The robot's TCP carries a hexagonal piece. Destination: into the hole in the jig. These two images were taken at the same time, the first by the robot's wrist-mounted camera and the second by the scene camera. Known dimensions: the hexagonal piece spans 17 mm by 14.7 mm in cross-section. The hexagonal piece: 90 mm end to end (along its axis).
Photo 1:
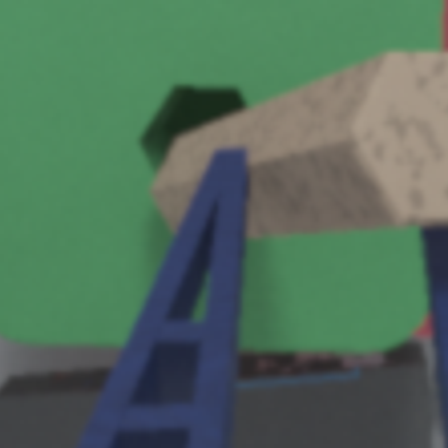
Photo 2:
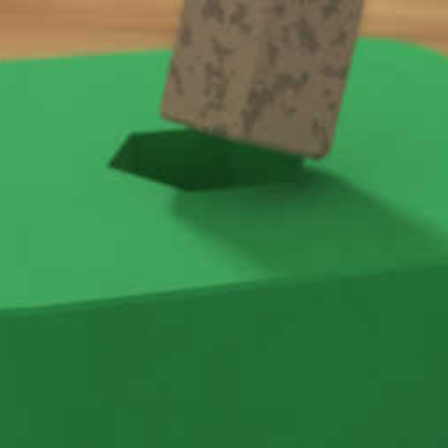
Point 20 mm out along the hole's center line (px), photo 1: (189, 157)
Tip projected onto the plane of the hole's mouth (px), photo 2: (245, 177)
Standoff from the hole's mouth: 3.6 mm
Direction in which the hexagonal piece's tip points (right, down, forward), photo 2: [-0.25, 0.95, 0.16]
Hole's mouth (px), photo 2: (210, 157)
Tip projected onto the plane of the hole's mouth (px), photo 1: (208, 185)
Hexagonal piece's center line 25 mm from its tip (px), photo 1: (250, 178)
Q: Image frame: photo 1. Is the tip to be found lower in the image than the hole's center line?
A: Yes
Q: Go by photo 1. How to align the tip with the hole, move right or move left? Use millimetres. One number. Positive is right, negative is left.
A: -0.9
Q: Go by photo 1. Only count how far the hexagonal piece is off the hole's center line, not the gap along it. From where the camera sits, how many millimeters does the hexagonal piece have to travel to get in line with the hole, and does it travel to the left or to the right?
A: 0.9 mm, to the left
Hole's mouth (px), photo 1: (203, 143)
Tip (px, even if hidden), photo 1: (206, 188)
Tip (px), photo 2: (245, 139)
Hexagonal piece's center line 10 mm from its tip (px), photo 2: (270, 28)
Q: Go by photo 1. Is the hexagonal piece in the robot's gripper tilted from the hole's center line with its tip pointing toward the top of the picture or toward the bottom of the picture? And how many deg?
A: Down, 10 degrees
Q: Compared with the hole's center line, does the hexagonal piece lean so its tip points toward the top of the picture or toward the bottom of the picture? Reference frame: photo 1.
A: Down
